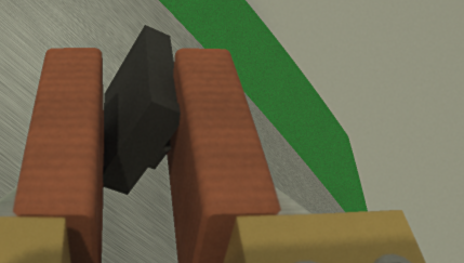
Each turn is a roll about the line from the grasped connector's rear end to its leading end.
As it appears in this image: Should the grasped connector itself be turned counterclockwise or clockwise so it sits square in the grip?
counterclockwise
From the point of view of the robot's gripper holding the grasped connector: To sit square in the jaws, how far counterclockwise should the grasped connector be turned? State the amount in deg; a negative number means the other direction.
25.7
